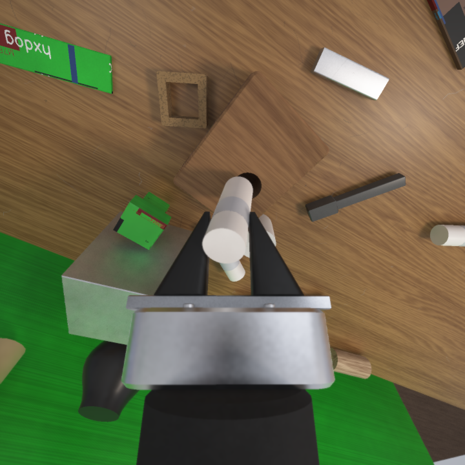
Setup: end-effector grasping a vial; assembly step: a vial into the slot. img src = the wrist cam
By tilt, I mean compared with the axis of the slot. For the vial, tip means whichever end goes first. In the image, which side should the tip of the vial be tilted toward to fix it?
Left

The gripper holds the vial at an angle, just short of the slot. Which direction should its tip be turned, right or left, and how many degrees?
Left, 6 degrees

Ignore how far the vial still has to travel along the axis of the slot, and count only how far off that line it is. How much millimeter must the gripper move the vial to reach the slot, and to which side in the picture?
6.1 mm to the right
